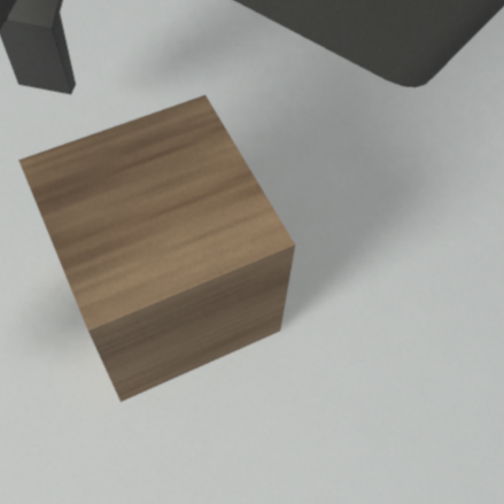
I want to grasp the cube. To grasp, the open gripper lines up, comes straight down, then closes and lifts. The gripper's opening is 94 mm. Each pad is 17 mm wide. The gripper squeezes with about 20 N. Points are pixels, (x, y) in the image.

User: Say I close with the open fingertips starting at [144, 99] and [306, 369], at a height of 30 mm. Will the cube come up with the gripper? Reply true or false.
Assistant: true
